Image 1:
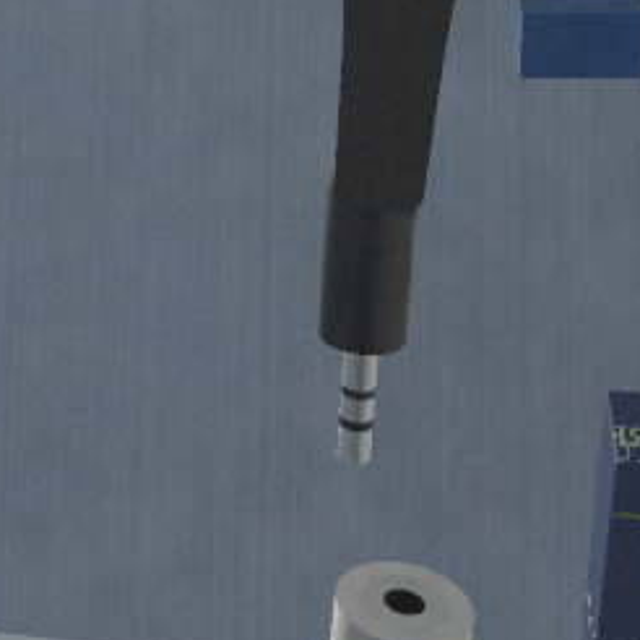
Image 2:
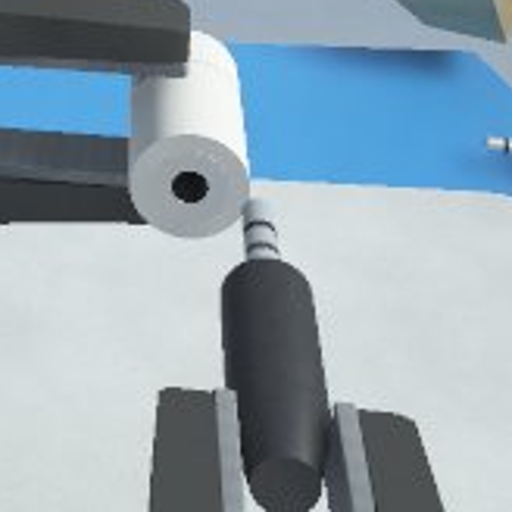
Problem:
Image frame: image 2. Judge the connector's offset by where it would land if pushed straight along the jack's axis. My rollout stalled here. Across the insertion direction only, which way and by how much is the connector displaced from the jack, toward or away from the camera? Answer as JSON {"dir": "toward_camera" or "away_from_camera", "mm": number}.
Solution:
{"dir": "toward_camera", "mm": 5.1}
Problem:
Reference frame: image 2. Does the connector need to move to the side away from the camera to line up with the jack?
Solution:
Yes
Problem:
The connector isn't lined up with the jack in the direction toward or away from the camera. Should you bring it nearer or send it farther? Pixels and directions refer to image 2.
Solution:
Farther
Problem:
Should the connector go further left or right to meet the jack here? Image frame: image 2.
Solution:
left
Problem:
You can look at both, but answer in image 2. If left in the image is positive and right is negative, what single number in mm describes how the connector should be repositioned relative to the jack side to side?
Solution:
+7.2 mm
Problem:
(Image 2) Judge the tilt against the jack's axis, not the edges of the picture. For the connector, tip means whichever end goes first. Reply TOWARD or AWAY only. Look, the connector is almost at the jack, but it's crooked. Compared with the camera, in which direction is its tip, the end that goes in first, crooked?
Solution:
AWAY
